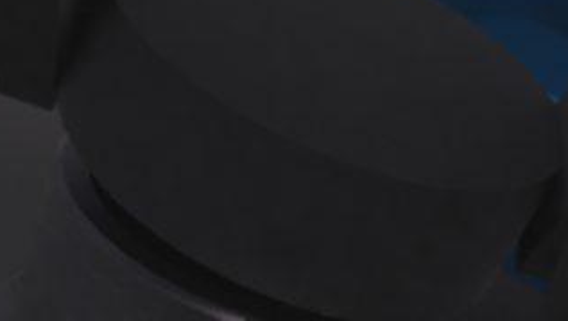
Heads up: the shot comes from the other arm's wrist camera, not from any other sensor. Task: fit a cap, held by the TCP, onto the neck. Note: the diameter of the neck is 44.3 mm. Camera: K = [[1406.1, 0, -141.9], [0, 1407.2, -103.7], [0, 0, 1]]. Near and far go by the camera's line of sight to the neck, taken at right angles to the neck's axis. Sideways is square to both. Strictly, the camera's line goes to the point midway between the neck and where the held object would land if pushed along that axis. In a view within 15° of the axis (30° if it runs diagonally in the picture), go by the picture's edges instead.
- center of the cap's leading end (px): (270, 161)
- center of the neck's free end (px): (247, 202)
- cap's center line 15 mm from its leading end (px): (324, 49)
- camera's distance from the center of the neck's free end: 16.8 cm
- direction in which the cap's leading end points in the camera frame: [-0.26, 0.87, 0.42]
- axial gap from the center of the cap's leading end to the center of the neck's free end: 6.8 mm
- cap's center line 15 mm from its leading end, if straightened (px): (309, 41)
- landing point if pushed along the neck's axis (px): (253, 213)
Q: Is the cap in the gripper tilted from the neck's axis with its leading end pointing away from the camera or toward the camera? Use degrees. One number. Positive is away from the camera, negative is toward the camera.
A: 1
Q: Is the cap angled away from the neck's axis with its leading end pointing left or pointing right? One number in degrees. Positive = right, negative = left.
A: -6
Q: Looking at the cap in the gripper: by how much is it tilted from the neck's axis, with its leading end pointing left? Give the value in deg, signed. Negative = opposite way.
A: 6
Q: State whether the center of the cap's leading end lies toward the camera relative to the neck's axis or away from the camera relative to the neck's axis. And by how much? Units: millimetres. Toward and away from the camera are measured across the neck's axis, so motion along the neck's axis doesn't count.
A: toward, 1.8 mm
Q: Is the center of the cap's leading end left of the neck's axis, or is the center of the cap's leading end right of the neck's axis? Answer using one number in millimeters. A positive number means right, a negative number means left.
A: 0.9
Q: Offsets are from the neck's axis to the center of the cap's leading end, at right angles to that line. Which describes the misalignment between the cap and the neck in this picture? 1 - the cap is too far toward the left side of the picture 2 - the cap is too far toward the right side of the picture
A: 2
